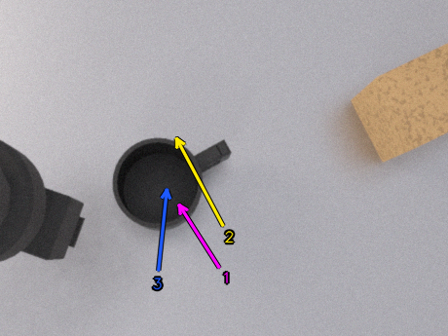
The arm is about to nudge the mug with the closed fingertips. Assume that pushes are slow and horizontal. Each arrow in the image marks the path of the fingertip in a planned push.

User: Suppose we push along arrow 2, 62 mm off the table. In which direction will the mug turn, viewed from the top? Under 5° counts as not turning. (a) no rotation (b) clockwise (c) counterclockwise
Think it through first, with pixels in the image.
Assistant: The push goes from [222, 225] to [176, 138].
In the image, it goes mostly up.
The center of mass is at [166, 183].
The push's line passes right of the center of mass.
Pushing up, right of the center of mass, turns it counterclockwise.
Answer: c
